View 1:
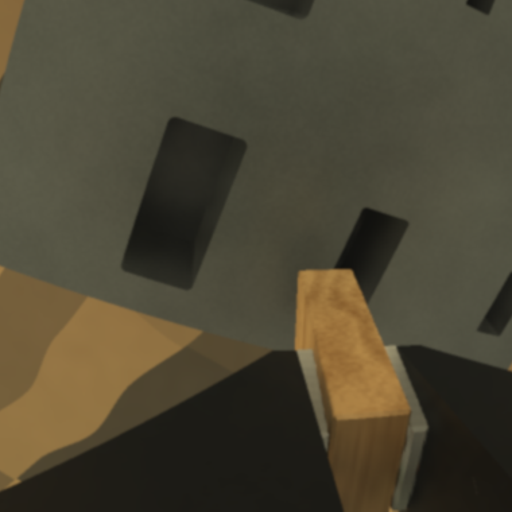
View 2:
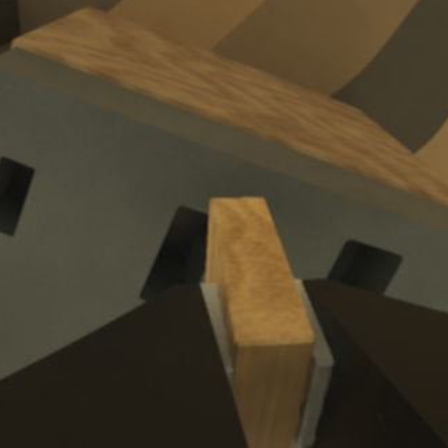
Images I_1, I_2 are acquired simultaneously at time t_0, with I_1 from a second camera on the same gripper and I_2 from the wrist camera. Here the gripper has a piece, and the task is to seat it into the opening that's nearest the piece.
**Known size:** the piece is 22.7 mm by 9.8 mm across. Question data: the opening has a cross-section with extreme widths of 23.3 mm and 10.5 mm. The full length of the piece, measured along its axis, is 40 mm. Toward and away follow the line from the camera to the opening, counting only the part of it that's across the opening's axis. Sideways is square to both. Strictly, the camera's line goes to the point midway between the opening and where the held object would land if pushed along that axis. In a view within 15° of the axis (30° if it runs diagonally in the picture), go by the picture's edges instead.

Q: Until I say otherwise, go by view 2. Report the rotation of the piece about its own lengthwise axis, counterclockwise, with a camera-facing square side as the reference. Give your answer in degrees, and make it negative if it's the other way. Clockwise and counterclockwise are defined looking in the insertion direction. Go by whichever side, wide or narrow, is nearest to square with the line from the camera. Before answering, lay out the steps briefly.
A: Across its tip, its midline runs from (209, 251) to (257, 250)
Square to the camera, that would run from (209, 256) to (256, 246)
So it's rolled about 14° clockwise
Answer: -14
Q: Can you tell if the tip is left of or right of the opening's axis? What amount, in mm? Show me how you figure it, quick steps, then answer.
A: Tip at (233, 251), opening at (181, 261)
Gap along the axis ≈ 8.8 mm
Pushed straight in, it lands at (229, 231)
Its miss has a component of 50.2 px right
Scale that way ≈ 5.02 px/mm
Offset = 50.2 / 5.02 = 10.0 mm
Answer: 10.0 mm right
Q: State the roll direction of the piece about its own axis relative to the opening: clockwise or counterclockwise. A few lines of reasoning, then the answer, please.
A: Across its tip, its midline runs from (209, 251) to (257, 250)
Matched to the opening, that would run from (211, 244) to (255, 257)
So it's rolled about 20° counterclockwise
Answer: counterclockwise
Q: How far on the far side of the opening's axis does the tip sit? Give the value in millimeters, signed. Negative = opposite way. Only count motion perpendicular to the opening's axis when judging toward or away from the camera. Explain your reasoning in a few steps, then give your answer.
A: View 2: tip at (233, 251), opening at (181, 261)
View 1: tip at (321, 322), opening at (362, 265)
Let g be the gap along the axis, d the offset away from view 2's camera, and s the offset to the right in view 2
s ≈ 10.0 mm
In view 2 it looks -1.6 mm out along the axis: 0.48 g + 0.87 d - 0.08 s = -1.6
In view 1 it looks 6.5 mm out along the axis: 0.54 g - 0.79 d - 0.28 s = 6.5
Solving: g = 8.8 mm, d = -5.8 mm
Answer: -5.8
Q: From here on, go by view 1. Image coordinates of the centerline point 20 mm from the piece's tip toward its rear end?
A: (339, 387)
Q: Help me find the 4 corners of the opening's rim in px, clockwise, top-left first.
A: (363, 206), (410, 221), (360, 317), (315, 305)
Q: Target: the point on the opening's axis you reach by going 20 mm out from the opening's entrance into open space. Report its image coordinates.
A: (389, 322)
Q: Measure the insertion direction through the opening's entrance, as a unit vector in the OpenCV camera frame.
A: [-0.05, -0.31, 0.95]
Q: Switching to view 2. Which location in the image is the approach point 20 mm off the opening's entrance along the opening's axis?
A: (182, 316)
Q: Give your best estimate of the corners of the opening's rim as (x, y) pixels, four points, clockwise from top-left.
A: (179, 204), (228, 221), (184, 313), (137, 298)
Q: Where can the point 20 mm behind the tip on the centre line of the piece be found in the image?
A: (247, 316)
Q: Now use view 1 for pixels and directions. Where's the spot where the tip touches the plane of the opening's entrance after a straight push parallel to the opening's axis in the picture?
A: (314, 297)
